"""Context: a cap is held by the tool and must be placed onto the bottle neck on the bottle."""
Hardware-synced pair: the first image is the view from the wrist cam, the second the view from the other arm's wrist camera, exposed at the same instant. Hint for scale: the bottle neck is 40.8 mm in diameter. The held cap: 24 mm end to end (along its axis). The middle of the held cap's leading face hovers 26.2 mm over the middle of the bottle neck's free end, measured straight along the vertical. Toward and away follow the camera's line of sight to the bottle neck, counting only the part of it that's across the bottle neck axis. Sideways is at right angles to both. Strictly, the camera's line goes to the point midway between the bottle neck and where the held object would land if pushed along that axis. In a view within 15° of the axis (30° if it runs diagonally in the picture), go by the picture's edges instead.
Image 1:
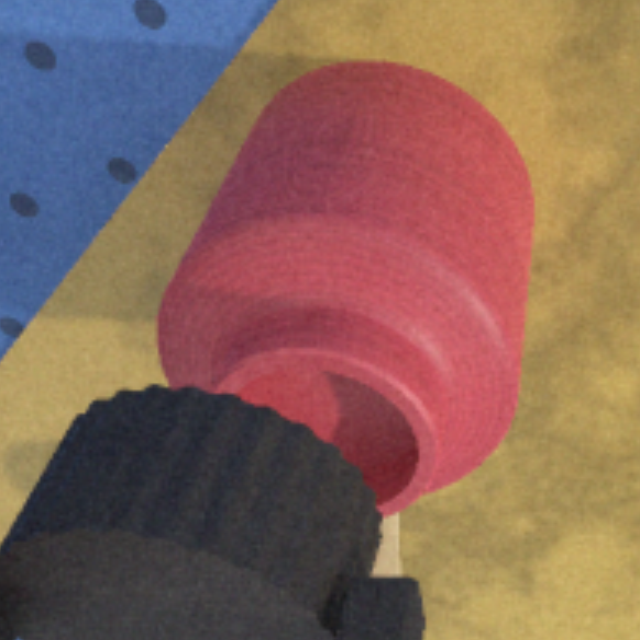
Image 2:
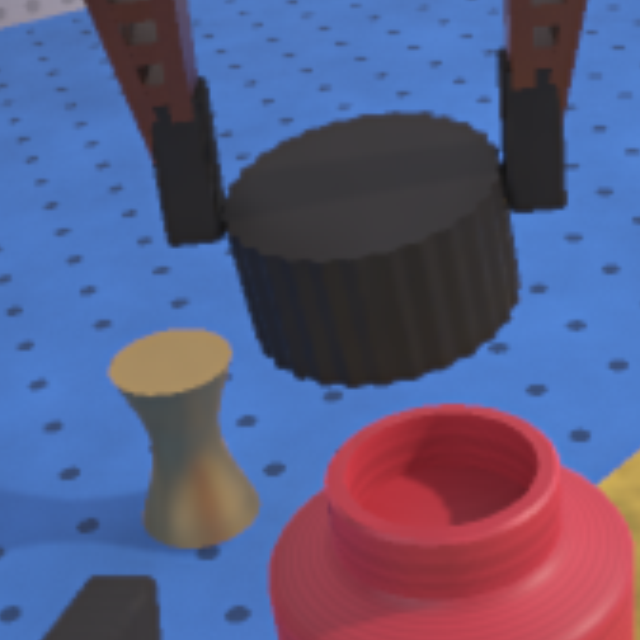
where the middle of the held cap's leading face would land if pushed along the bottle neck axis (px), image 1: x=268, y=387
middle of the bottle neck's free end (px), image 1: x=321, y=445
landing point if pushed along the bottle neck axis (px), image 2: x=400, y=429
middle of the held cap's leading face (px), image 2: x=386, y=302
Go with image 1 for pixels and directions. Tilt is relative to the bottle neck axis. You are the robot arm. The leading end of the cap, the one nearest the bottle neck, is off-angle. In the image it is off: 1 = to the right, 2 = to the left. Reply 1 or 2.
1
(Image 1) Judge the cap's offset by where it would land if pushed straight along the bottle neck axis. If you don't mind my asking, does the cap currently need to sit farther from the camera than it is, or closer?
farther
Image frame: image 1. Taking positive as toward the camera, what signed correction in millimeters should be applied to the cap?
-9 mm
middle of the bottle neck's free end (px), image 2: x=441, y=467
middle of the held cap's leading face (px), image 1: x=228, y=498
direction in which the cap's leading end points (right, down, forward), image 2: [0.13, 0.76, 0.63]
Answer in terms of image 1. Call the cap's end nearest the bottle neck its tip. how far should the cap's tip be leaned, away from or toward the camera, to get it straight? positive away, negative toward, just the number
+7°
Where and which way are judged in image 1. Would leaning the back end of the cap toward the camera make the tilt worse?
No
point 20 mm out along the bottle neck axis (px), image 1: x=298, y=528
